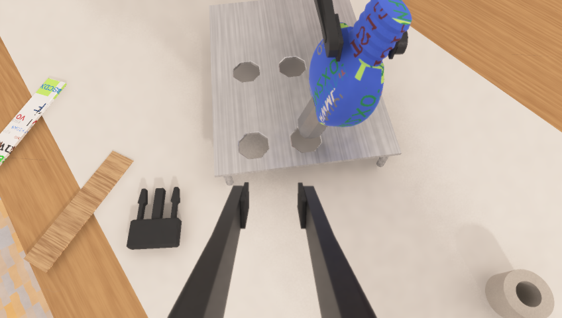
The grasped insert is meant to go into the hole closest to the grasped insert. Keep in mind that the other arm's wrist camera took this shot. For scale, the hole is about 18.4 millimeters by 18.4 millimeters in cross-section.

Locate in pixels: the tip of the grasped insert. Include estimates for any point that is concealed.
(306, 131)

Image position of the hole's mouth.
(305, 138)

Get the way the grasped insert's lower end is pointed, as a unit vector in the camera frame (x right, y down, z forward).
[-0.34, 0.51, 0.79]

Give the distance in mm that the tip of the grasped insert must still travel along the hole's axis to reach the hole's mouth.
8.2 mm

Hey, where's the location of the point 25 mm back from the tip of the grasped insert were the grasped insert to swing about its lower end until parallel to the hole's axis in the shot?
(308, 106)

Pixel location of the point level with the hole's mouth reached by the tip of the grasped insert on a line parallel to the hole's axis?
(305, 138)

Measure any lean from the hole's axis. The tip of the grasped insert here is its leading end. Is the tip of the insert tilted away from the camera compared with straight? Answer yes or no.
no

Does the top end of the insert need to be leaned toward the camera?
Yes

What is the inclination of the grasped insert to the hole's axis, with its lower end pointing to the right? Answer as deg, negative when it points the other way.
-20

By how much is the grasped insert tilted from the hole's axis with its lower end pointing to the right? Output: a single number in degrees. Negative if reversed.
-20

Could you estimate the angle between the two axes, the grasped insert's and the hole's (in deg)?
22 deg
